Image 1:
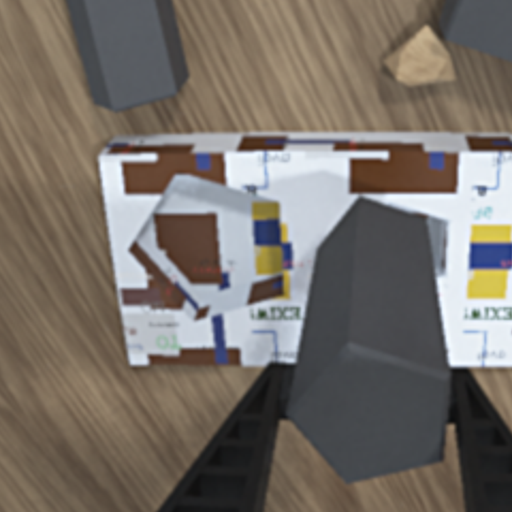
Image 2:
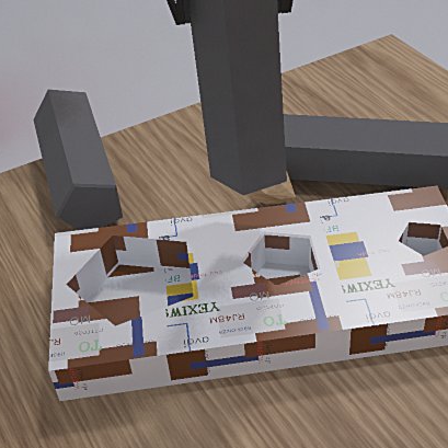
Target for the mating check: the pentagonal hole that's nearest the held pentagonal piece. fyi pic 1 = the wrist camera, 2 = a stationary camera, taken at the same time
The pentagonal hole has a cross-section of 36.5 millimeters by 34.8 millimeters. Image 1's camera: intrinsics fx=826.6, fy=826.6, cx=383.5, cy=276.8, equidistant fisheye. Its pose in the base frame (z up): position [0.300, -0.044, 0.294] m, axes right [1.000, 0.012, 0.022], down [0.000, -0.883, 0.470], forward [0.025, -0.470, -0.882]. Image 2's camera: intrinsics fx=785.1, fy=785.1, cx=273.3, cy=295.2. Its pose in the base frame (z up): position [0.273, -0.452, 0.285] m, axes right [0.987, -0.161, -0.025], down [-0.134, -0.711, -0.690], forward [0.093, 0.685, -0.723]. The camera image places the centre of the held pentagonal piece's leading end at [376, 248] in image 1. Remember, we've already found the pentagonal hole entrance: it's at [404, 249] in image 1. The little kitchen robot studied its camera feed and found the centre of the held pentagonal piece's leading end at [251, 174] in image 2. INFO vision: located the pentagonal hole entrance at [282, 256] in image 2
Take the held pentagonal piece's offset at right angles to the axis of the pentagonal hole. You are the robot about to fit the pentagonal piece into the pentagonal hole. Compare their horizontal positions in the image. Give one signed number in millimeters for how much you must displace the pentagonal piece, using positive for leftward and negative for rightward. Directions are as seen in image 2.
-13.2 mm
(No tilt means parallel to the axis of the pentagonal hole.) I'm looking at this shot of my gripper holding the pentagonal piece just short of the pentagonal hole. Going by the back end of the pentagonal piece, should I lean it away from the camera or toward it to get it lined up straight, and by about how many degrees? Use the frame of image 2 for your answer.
Toward the camera, 4°
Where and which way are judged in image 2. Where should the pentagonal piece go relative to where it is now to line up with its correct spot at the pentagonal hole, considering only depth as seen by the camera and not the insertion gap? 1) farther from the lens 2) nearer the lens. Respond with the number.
2
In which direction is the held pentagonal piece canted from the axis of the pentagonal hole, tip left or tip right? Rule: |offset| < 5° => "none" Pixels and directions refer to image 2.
none
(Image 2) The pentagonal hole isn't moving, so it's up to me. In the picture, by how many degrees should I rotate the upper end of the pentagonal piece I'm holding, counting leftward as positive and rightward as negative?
-2°
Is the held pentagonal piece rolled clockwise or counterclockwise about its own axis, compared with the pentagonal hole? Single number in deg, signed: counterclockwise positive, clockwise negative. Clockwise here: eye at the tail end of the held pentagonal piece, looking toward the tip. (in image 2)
-1
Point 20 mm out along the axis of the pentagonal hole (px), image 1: [407, 275]
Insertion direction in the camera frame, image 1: [-0.02, -0.47, 0.88]
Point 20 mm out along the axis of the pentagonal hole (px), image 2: [281, 225]
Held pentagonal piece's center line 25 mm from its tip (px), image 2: [246, 126]
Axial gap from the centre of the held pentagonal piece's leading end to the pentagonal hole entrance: 37.3 mm
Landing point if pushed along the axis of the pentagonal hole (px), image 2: [254, 233]
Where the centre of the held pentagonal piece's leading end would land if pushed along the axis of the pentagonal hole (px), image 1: [375, 202]
